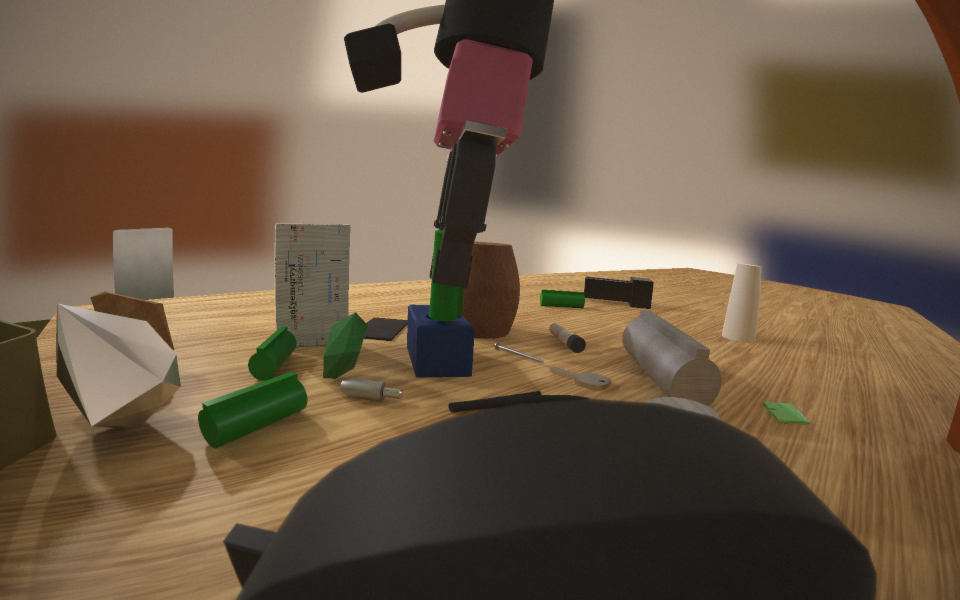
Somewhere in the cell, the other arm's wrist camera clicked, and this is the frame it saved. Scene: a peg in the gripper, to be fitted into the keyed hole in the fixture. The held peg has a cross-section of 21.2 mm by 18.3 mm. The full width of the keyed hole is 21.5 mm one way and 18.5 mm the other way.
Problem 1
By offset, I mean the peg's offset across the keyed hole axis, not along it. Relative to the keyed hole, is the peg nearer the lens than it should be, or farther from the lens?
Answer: Nearer

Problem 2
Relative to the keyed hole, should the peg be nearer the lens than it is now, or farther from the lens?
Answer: Farther

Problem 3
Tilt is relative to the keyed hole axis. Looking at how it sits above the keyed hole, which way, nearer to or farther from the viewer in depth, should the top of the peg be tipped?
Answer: Away from the viewer
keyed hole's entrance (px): (438, 317)
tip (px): (442, 316)
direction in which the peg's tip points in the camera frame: [-0.09, 0.96, 0.28]
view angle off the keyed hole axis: 77 deg
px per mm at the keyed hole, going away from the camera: 0.3
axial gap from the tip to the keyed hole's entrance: 3.3 mm
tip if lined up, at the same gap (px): (439, 312)
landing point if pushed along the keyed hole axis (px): (442, 321)
